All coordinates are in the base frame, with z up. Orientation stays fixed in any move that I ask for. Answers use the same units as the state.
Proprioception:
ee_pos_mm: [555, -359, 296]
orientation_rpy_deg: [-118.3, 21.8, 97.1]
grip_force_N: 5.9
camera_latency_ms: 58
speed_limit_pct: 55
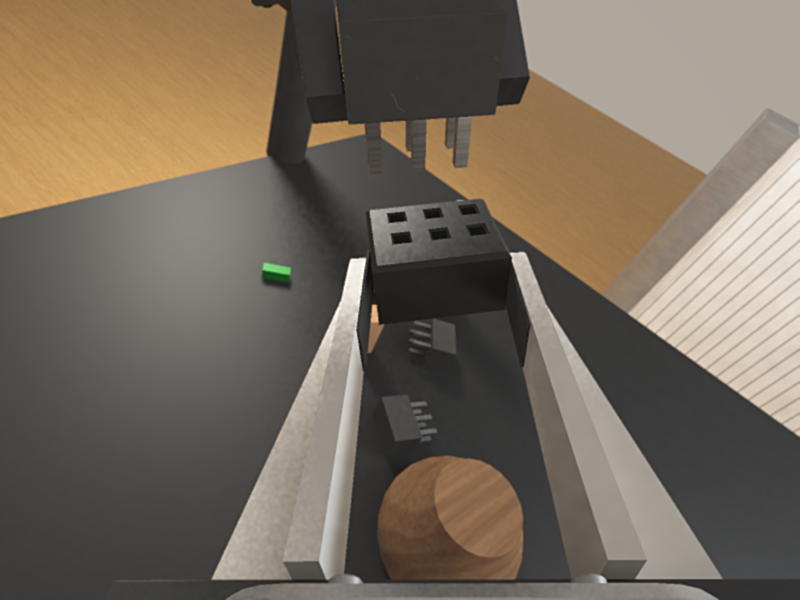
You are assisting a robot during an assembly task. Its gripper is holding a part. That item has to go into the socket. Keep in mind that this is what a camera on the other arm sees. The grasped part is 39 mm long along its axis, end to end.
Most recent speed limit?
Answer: 55%
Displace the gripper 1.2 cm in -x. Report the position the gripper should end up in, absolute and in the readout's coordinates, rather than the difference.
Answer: [543, -359, 296]
